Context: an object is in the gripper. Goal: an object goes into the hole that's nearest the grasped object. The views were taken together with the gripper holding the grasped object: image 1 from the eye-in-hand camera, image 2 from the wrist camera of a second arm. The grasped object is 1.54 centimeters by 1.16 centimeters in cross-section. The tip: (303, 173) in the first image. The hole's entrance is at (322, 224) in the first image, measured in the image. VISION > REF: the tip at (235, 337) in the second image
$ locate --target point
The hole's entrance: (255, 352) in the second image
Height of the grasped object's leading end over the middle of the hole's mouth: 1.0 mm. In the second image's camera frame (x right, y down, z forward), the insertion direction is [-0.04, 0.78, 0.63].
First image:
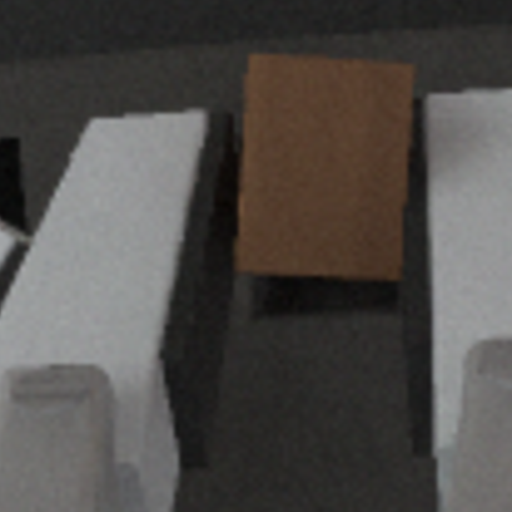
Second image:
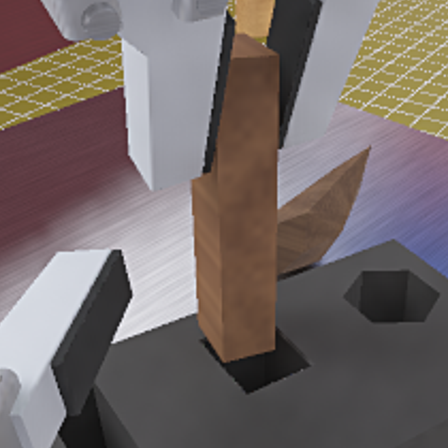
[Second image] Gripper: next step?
Swing the object's back end 4.9° toward the viewer, pivoting on its tip. Twist it 7.6° anticlockwise, as seen from its back end. Move the object 4.1 mm to the right and 4.2 mm toward the viewer. Then push it straight in.
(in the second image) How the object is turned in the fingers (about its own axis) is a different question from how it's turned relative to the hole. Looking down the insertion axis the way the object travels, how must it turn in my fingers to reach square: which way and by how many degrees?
Counterclockwise, 7.3 degrees
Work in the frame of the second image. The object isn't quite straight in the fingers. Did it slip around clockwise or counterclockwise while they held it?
It slipped around clockwise, 7.3 degrees.
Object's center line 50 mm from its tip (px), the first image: (319, 169)
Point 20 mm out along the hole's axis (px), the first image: (316, 242)
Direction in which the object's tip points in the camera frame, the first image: [-0.08, -0.06, 0.99]
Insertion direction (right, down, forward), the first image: [-0.02, -0.13, 0.99]
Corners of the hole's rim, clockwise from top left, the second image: (202, 340), (263, 316), (311, 364), (247, 392)
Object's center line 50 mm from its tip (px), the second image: (231, 111)
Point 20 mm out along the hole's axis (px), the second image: (252, 276)
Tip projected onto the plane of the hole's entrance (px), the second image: (236, 340)
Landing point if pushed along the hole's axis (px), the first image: (303, 173)
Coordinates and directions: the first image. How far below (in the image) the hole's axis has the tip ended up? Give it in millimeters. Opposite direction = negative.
-5.5
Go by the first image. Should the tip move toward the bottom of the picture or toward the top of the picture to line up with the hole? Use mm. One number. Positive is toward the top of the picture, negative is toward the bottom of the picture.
-5.5
